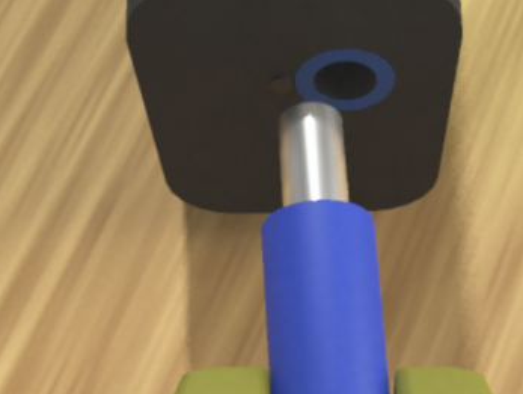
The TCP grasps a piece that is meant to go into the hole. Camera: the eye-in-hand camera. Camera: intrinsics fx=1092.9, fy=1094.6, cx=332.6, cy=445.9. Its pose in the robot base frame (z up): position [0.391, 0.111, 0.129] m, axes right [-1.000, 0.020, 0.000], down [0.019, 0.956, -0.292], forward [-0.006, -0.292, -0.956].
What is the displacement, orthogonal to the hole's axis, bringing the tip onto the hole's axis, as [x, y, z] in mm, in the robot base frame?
[-3.2, 0.0, -2.1]

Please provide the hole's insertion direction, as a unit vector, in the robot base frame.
[0.00, -1.00, 0.00]

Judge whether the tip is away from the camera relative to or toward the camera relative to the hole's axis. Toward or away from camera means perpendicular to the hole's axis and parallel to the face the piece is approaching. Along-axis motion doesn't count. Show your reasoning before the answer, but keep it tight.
Tip at [309, 113], hole at [345, 80]
Gap along the axis ≈ 4.7 mm
Pushed straight in, it lands at [308, 66]
Its miss has a component of 15.0 px toward the camera
Scale that way ≈ 7.03 px/mm
Offset = 15.0 / 7.03 = 2.1 mm
Answer: Toward

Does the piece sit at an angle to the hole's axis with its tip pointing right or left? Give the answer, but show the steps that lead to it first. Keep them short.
Tip at [309, 113]
20 mm back along its center line: [325, 329]
If it were straight, that would be at [312, 329]
The difference has a component of 12.8 px right
At about 12.44 px/mm, that's 12.8 / 12.44 = 1.0 mm
Its rear end leans asin(1.0 / 20) = 3° that way, so its tip points left
Answer: Left

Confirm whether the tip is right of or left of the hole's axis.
Left

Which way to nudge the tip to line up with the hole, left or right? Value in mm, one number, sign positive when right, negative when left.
3.2
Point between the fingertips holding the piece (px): [333, 382]
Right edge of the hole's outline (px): [377, 80]
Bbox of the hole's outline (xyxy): [313, 60, 377, 99]
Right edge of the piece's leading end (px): [331, 112]
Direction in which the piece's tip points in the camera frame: [-0.07, -0.95, 0.29]
